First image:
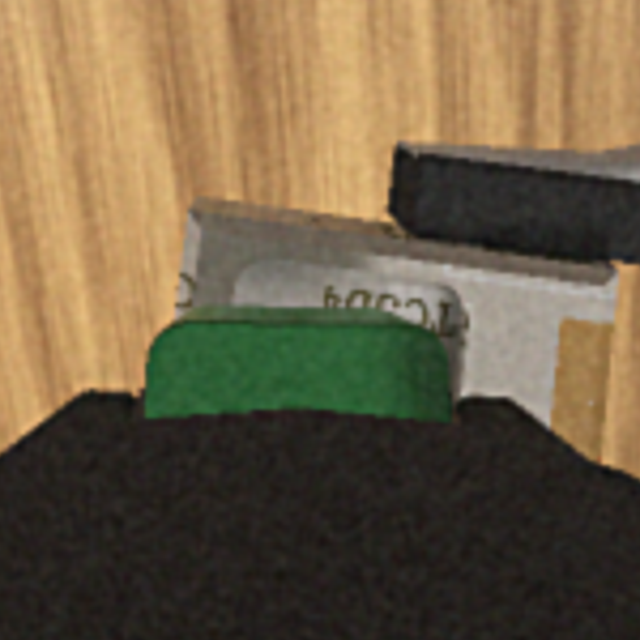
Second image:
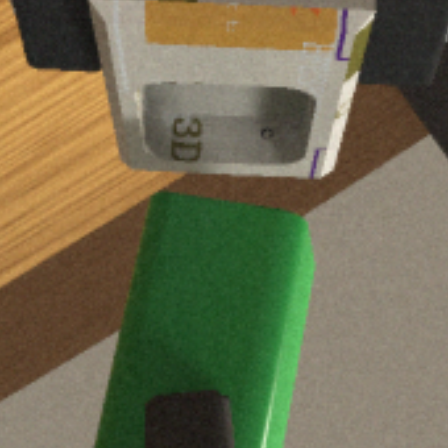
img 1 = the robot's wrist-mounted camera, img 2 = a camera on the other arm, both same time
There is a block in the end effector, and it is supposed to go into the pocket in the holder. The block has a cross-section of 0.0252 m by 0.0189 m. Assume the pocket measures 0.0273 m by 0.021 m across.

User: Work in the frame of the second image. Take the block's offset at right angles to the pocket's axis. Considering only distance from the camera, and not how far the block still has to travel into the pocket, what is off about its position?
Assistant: It is too far from the camera

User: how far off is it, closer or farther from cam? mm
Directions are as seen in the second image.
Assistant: farther, 6.1 mm

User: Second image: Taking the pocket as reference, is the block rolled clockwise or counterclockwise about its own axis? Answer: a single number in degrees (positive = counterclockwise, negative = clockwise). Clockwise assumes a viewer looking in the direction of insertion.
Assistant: +7

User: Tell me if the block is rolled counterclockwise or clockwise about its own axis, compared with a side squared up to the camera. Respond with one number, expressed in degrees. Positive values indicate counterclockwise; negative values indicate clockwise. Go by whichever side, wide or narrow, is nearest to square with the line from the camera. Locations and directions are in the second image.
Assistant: +9

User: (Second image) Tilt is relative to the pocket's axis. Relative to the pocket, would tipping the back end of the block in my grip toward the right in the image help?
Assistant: Yes

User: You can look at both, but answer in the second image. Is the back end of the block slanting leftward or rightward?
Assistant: It slants leftward.
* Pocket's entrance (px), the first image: [344, 363]
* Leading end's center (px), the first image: [289, 399]
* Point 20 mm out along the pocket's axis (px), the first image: [351, 410]
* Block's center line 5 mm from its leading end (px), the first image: [290, 404]
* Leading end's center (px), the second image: [236, 231]
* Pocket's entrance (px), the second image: [225, 127]
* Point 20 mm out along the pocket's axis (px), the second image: [218, 285]
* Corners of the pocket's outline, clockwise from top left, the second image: [133, 80], [319, 88], [303, 166], [145, 159]
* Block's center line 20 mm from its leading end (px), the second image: [205, 388]
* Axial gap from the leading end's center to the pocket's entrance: 11.6 mm
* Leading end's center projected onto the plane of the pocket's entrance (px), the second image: [240, 144]
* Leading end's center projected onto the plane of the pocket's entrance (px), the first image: [289, 373]

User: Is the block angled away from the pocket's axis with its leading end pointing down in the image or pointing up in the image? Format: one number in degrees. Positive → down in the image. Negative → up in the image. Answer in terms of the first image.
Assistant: +9

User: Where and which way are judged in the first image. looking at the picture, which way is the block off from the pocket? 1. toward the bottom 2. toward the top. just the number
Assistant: 1

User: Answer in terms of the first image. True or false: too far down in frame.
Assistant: True
